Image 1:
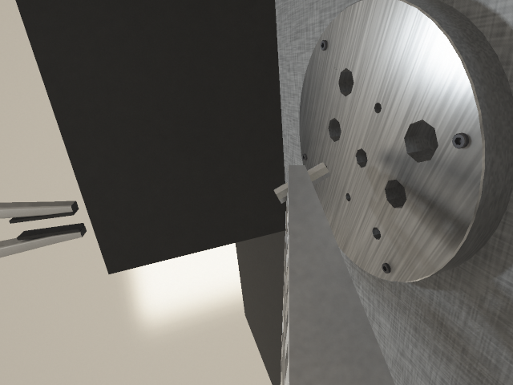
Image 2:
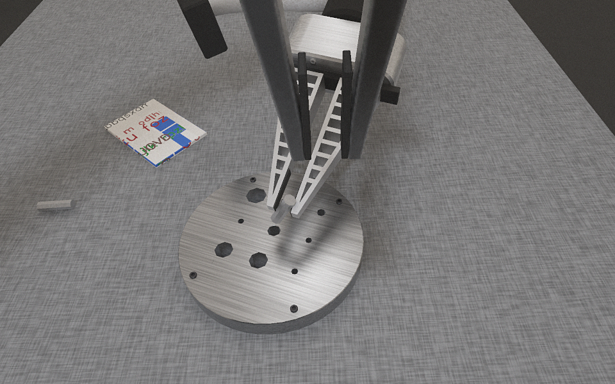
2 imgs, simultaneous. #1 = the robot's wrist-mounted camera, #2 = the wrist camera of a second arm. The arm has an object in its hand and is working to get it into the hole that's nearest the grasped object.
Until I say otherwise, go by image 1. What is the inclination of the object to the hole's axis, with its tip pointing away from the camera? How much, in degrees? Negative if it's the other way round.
-19
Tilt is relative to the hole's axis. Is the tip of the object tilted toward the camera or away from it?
toward
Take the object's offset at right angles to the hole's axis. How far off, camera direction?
5 mm too far from the camera.
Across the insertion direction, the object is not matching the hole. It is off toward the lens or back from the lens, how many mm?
Back from the lens, 5 mm.
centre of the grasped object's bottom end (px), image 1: [326, 169]
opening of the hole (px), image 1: [361, 158]
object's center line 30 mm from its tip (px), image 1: [277, 196]
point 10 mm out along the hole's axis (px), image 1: [345, 161]
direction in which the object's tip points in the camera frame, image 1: [0.87, -0.49, -0.07]
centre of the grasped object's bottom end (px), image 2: [276, 218]
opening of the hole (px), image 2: [274, 230]
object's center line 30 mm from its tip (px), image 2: [289, 200]
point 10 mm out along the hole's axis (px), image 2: [272, 222]
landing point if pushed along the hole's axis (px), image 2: [278, 233]
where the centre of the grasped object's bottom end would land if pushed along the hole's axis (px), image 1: [357, 163]
